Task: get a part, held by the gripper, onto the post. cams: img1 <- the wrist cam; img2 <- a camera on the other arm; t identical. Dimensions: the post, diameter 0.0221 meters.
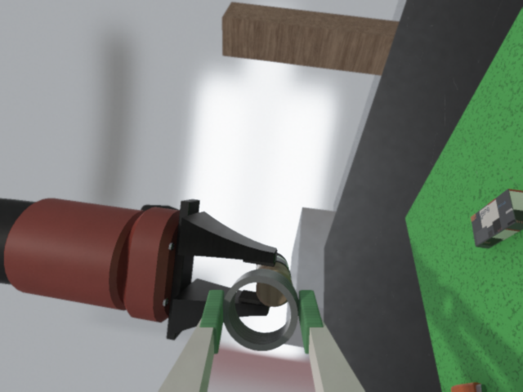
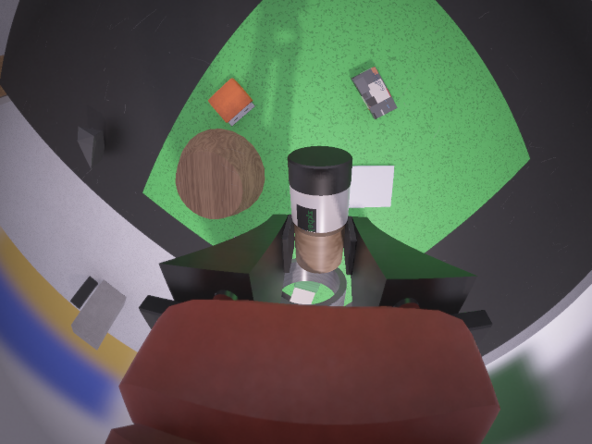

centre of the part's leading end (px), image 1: (263, 303)
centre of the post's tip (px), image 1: (274, 289)
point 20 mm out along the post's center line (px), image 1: (275, 302)
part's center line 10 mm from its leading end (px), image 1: (260, 310)
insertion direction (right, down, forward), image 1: [0.00, -0.05, 1.00]
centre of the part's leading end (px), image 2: (306, 280)
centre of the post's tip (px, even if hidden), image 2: (319, 259)
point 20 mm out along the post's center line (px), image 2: (318, 285)
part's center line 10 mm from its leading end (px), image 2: (306, 294)
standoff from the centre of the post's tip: 8.8 mm
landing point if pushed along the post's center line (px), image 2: (306, 268)
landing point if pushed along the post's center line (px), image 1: (263, 298)

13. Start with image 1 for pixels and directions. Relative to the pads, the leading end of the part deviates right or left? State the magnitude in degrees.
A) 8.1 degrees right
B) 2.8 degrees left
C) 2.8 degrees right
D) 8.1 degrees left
A

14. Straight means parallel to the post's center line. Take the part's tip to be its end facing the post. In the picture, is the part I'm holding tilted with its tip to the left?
No

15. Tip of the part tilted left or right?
Right

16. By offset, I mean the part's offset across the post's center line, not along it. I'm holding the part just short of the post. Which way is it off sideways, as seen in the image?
Left.

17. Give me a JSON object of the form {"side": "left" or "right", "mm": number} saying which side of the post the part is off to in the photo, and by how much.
{"side": "left", "mm": 6.8}

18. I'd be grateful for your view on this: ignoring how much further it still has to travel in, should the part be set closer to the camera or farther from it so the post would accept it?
closer

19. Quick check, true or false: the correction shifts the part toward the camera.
True

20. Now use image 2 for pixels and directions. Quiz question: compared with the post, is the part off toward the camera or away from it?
Toward it

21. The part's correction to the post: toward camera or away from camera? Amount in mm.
Away from camera, 5.7 mm.
